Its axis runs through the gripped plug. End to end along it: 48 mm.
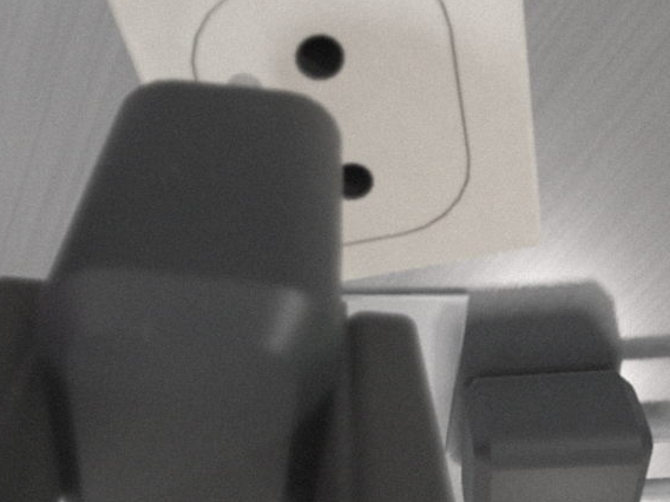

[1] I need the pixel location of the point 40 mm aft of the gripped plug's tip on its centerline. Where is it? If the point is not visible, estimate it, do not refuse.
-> (196, 407)

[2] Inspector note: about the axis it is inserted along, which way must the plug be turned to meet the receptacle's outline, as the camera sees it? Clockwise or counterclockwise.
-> counterclockwise

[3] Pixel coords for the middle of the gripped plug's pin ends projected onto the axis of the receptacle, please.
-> (337, 159)

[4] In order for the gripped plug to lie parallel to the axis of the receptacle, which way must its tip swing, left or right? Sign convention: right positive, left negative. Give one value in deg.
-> -1.2

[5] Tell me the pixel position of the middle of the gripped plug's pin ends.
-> (241, 157)

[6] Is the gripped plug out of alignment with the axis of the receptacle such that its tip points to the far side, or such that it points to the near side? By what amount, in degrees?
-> near side, 0.5 degrees

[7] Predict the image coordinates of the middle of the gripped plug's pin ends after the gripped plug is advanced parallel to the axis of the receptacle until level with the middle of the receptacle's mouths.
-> (246, 121)

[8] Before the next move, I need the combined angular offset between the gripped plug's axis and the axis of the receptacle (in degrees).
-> 1.3 degrees
